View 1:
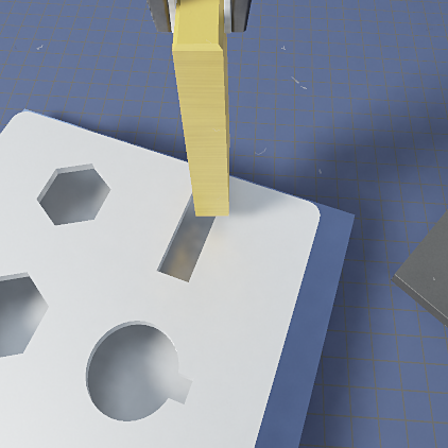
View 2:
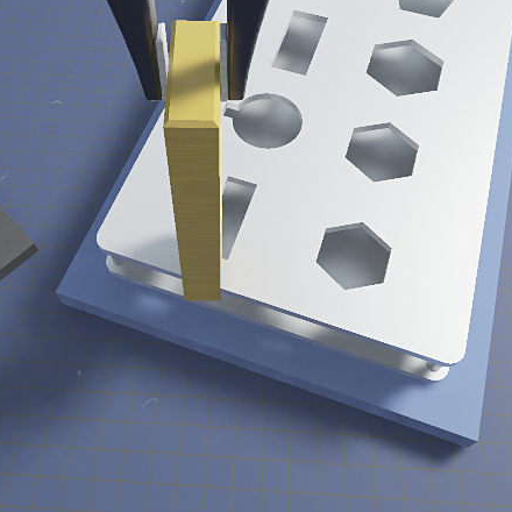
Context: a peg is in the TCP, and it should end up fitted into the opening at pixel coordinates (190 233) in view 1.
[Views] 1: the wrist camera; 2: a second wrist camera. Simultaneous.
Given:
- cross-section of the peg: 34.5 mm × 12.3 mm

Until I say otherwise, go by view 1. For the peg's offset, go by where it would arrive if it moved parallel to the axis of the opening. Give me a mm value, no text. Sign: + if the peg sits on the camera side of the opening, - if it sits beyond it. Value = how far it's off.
-19.8

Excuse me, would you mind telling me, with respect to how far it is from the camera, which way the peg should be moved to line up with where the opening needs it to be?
Nearer the camera

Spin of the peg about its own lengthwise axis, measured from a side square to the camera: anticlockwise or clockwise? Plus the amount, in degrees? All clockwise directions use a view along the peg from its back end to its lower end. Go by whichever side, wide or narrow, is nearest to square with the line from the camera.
5° clockwise

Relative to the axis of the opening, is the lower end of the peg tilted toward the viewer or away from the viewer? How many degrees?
2° away

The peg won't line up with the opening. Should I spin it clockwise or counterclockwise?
Spin it 20° clockwise.

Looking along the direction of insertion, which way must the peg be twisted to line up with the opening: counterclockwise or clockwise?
clockwise

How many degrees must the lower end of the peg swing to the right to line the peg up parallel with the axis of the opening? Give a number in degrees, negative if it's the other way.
-2

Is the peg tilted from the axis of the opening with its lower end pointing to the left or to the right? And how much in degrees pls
2° right

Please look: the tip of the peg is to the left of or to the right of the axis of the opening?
Right

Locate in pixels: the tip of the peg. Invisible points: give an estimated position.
[213, 175]

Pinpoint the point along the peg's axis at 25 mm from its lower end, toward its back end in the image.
[211, 141]

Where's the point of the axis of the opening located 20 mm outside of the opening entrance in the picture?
[188, 209]

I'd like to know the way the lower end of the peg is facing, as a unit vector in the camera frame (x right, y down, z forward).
[0.00, 0.61, 0.79]

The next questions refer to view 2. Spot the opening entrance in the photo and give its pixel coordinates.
[227, 216]

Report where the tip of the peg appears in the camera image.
[204, 256]

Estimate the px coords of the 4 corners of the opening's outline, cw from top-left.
[227, 175], [257, 184], [227, 260], [195, 250]

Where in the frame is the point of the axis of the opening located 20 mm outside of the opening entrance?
[226, 188]

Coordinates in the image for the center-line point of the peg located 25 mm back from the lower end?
[202, 220]

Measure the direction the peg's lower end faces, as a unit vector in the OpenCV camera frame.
[-0.01, 0.59, 0.80]

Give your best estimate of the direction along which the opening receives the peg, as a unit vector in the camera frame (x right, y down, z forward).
[0.01, 0.57, 0.82]

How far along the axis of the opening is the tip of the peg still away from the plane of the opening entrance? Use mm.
7.5 mm

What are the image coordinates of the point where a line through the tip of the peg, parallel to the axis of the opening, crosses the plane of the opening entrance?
[205, 265]

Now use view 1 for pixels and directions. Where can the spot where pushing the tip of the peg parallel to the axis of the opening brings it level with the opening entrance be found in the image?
[213, 185]
